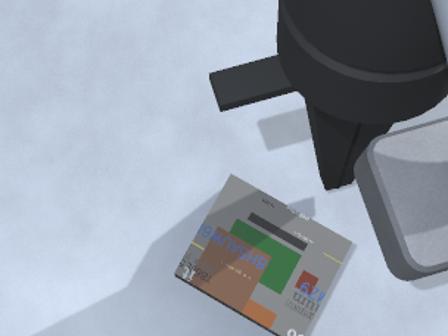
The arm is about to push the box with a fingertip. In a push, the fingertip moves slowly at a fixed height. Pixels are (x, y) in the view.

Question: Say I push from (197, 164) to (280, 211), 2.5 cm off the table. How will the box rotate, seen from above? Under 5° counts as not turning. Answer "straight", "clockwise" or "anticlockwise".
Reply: clockwise
